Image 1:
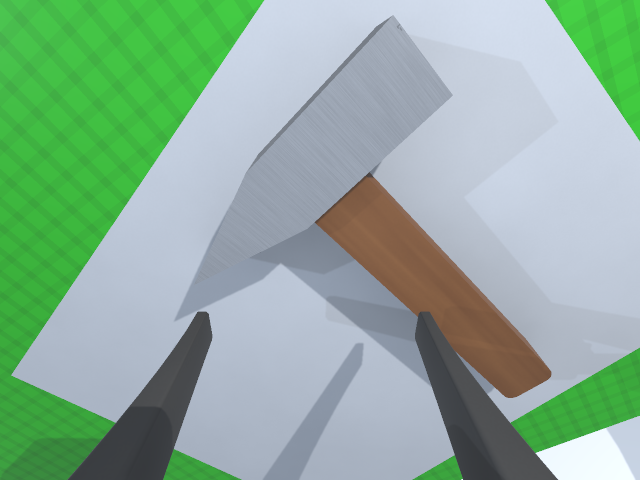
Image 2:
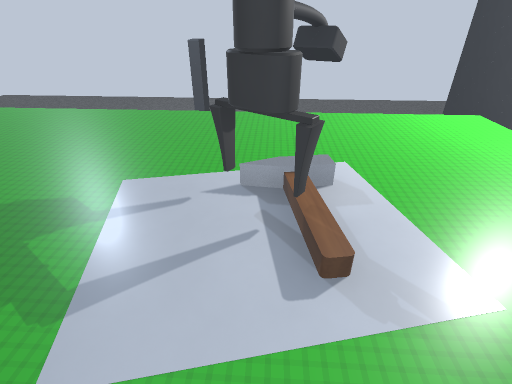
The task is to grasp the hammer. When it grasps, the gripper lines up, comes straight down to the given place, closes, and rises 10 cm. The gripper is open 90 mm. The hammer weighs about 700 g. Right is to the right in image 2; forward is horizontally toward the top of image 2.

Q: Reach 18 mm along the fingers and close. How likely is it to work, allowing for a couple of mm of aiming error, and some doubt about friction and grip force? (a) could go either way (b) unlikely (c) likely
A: b
